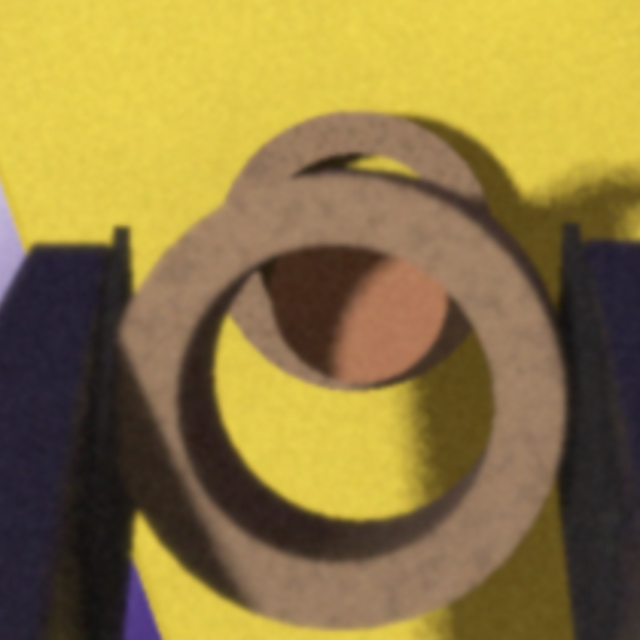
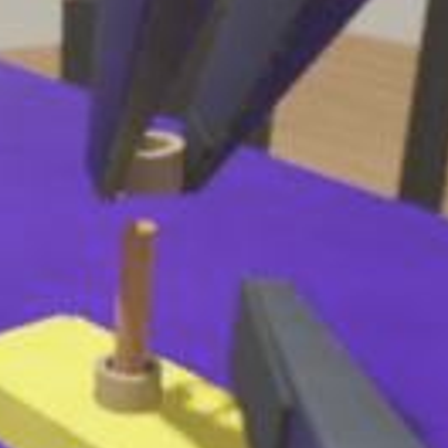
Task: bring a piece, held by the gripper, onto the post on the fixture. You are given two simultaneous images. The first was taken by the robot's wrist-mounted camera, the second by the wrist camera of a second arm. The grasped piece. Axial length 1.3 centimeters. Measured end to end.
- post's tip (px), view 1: [358, 294]
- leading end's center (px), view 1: [359, 374]
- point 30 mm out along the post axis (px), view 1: [361, 340]
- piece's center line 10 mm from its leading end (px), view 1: [339, 397]
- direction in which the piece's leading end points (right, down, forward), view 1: [0.12, -0.04, 0.99]
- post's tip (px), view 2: [138, 226]
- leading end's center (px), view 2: [145, 184]
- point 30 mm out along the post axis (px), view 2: [144, 130]
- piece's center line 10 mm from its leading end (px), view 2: [144, 152]
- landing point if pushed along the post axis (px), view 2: [142, 229]
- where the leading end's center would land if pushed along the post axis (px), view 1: [357, 349]

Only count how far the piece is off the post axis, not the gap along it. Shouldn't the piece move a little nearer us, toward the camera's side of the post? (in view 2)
No

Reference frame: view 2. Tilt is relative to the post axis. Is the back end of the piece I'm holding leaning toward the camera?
Yes.

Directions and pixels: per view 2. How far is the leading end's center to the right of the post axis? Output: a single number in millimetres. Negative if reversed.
1.4

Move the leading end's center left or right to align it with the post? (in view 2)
left

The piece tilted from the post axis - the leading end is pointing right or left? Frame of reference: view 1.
right
